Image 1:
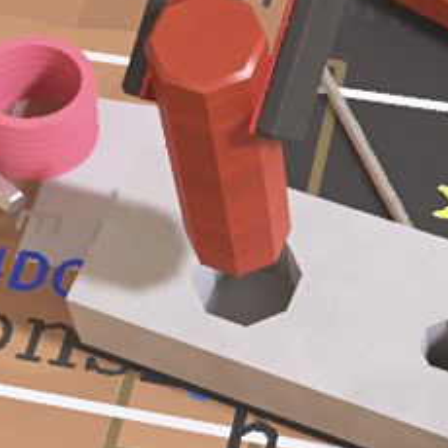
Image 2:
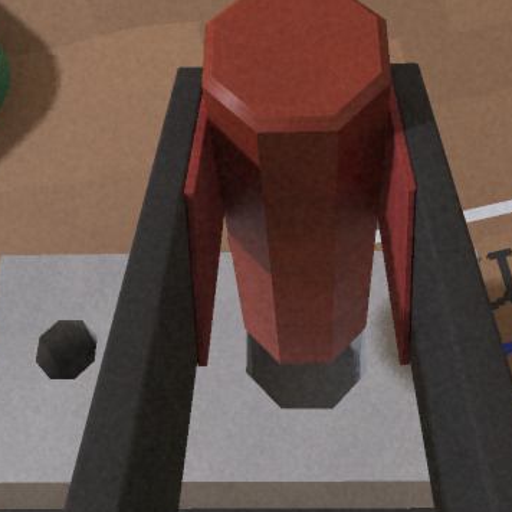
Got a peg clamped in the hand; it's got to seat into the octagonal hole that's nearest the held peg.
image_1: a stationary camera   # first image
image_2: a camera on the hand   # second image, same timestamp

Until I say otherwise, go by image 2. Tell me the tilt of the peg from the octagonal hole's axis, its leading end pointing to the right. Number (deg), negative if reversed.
0
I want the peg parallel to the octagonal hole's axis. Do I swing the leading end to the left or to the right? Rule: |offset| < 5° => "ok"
ok
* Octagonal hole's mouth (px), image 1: (246, 275)
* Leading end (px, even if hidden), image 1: (238, 231)
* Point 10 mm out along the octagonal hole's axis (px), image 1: (242, 255)
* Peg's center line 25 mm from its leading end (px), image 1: (228, 176)
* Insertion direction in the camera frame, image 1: [0.16, 0.55, 0.82]
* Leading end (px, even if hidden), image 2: (304, 305)
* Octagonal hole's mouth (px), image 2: (306, 346)
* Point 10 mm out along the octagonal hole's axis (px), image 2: (305, 328)
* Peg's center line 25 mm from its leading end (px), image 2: (302, 246)
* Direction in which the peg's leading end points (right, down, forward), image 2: [0.04, 0.62, 0.79]
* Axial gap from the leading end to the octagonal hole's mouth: 21.4 mm
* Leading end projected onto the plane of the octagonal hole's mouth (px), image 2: (305, 346)
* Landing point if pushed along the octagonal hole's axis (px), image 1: (246, 276)
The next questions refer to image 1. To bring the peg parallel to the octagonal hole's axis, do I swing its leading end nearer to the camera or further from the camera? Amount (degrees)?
0°
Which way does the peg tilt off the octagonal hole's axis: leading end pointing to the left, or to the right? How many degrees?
0°
